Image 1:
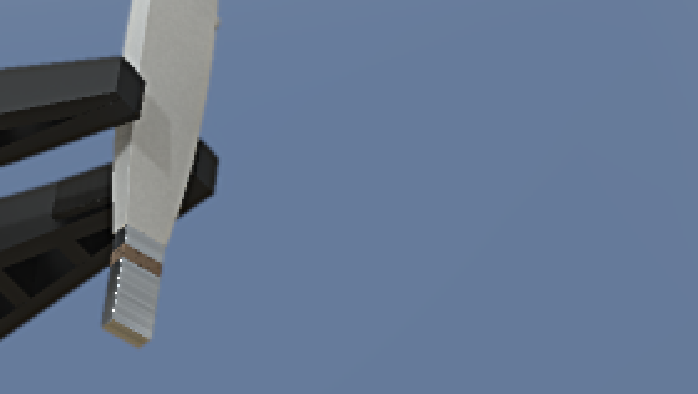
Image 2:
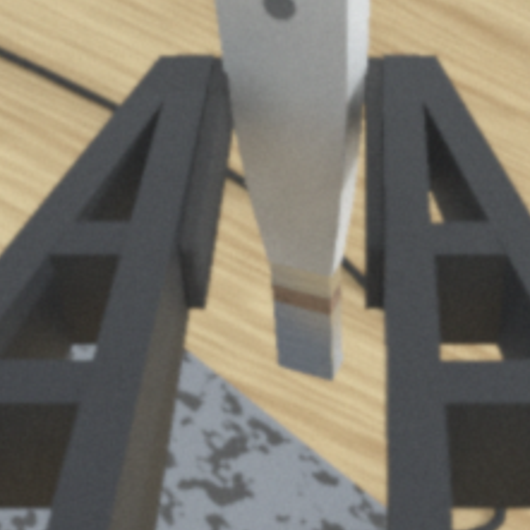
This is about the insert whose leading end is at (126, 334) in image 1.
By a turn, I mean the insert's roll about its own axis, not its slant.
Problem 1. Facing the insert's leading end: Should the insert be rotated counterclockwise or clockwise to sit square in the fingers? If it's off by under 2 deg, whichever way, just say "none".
clockwise
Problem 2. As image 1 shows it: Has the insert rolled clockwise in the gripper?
no
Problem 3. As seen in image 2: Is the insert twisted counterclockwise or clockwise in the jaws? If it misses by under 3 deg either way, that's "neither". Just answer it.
clockwise
